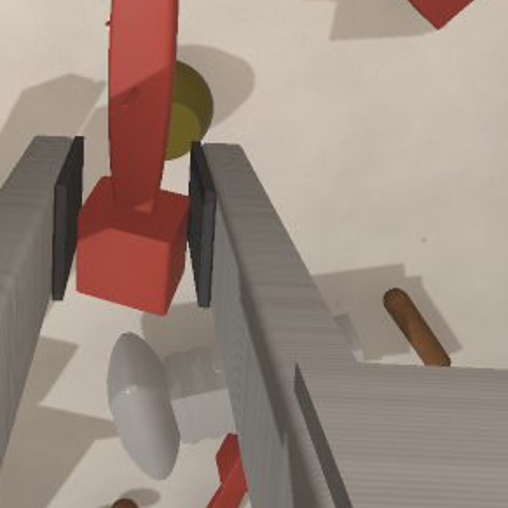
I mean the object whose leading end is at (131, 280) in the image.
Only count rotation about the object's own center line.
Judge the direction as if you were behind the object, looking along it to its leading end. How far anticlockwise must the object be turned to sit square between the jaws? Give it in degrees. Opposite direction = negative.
18

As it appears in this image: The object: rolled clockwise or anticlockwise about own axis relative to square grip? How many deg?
Clockwise, 18 deg

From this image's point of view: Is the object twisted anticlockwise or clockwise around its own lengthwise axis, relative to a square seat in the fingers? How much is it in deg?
Clockwise, 18 deg
